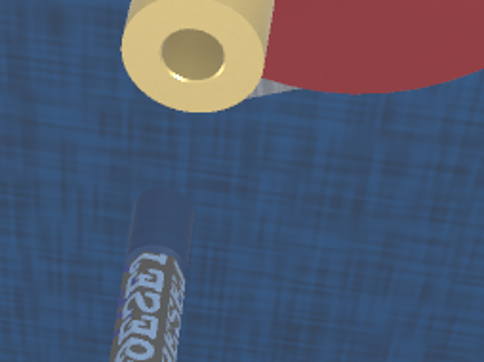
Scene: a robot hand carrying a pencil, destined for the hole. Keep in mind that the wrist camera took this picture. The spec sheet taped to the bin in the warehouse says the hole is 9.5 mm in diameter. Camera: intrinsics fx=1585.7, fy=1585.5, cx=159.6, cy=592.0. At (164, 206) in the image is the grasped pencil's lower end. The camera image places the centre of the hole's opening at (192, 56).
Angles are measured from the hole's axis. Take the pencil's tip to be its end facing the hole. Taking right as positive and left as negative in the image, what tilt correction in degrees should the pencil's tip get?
2.2°
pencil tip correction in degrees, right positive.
2.2
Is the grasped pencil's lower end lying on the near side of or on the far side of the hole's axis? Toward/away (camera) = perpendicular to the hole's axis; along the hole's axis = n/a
Far side
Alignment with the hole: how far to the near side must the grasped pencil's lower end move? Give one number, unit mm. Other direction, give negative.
0.8
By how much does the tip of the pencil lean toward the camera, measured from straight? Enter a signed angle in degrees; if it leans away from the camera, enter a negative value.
-5.3°
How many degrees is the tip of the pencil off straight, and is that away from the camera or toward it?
5.3°, away from the camera
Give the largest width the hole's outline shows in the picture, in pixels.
63
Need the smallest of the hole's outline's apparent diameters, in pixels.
50
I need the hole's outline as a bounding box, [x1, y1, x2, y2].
[161, 30, 223, 81]
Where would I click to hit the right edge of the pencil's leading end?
(187, 210)
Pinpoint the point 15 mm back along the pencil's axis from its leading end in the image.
(154, 280)
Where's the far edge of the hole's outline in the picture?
(187, 80)
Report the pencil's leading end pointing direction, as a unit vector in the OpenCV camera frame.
[0.09, -0.81, 0.59]
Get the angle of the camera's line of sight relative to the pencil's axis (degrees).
40.6
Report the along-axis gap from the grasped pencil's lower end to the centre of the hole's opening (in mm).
30.2
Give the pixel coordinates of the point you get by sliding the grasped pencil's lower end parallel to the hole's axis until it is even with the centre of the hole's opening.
(193, 60)
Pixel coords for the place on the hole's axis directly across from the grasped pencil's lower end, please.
(163, 202)
